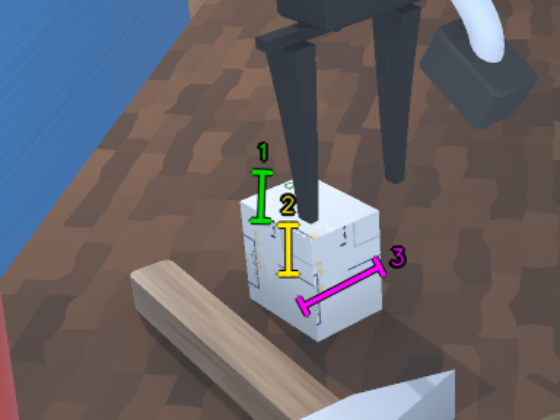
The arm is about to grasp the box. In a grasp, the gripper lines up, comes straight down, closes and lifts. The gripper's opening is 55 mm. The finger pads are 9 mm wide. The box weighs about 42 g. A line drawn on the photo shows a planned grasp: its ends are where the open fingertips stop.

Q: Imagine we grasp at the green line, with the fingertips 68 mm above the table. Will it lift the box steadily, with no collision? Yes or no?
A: No
